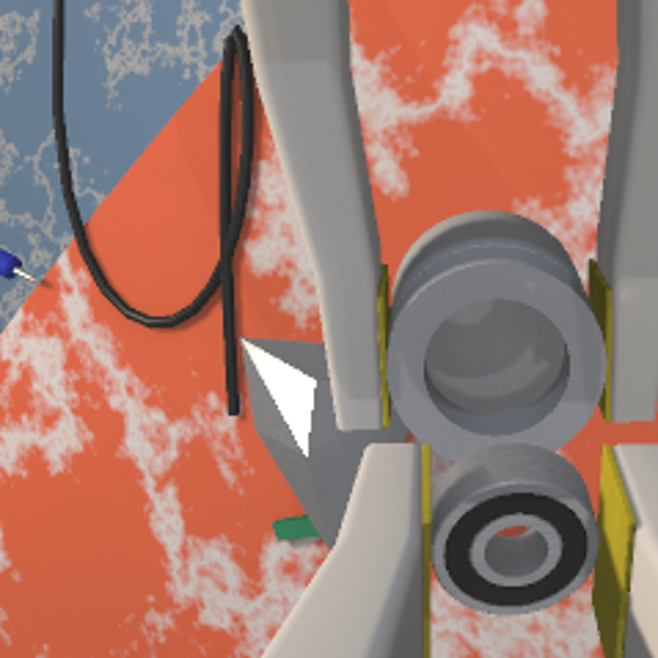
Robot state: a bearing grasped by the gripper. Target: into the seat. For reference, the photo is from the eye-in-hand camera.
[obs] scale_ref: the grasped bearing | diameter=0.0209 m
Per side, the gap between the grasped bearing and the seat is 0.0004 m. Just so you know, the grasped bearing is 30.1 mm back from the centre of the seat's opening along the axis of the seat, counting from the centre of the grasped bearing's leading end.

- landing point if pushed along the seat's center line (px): [496, 418]
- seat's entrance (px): [496, 368]
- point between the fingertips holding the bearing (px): [514, 525]
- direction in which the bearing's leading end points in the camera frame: [-0.08, -0.59, 0.80]
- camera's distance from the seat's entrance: 18.0 cm

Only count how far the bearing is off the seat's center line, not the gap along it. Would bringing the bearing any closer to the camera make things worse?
No

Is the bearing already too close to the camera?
No
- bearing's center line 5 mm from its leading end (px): [513, 536]
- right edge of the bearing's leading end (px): [589, 499]
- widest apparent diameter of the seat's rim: 147 px
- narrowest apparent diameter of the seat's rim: 136 px
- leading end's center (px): [508, 512]
